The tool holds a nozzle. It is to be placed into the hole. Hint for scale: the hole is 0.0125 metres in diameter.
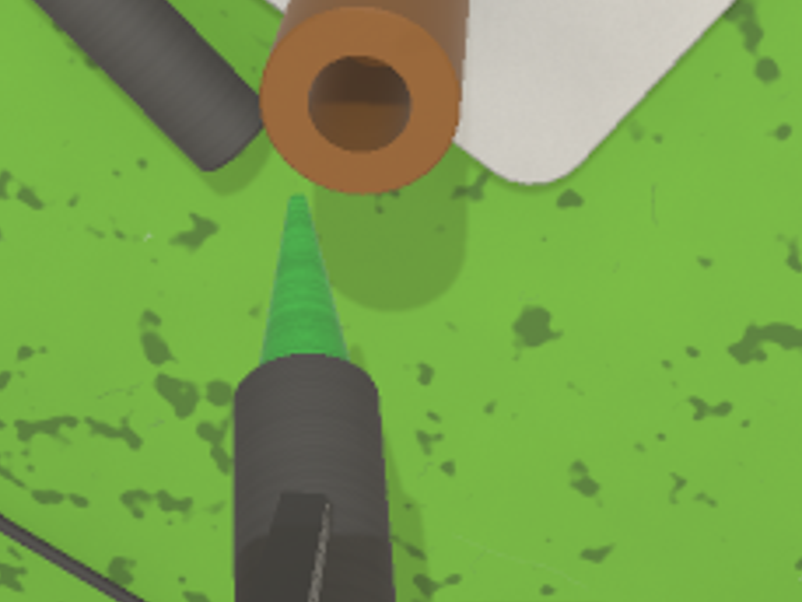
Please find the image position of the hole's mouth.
[359, 104]

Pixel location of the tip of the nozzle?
[297, 200]

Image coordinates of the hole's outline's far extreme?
[347, 150]

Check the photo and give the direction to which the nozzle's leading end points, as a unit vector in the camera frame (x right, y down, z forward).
[-0.05, -0.71, 0.71]

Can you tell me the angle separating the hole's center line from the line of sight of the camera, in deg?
23 degrees

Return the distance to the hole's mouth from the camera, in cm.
21.0 cm

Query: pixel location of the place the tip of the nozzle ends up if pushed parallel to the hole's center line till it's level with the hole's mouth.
[314, 138]

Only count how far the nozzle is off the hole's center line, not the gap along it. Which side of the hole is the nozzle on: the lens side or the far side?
the far side

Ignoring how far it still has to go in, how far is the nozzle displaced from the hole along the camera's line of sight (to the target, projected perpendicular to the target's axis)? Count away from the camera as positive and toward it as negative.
+5.7 mm

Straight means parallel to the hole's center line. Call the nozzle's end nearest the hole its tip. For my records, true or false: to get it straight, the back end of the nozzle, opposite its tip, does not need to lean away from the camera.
True

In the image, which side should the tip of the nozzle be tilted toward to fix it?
Right

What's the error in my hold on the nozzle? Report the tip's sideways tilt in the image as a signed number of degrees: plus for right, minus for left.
-11°

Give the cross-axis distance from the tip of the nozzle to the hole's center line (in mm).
7.1 mm
